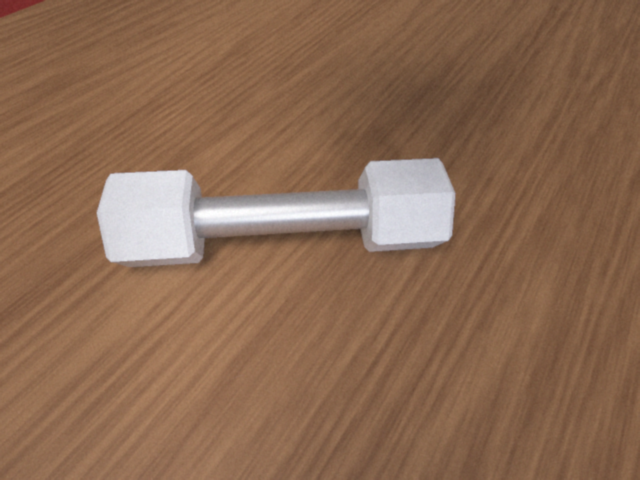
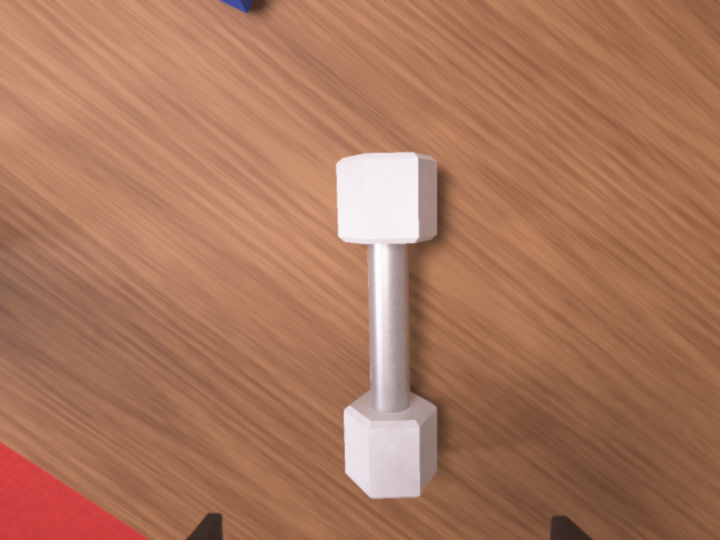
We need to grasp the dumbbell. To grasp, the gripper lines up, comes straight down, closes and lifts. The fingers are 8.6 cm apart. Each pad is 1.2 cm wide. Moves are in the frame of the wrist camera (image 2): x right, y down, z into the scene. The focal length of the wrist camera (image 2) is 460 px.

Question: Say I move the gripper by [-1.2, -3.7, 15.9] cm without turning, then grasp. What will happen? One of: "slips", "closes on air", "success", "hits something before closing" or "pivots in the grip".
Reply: success

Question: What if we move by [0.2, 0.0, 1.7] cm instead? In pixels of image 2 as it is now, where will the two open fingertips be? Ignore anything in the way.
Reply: [246, 497] and [532, 499]

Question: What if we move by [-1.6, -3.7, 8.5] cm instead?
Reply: [245, 339] and [437, 342]

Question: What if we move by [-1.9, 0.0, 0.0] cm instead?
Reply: [149, 531] and [477, 533]

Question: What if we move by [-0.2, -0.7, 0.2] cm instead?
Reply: [217, 501] and [539, 504]
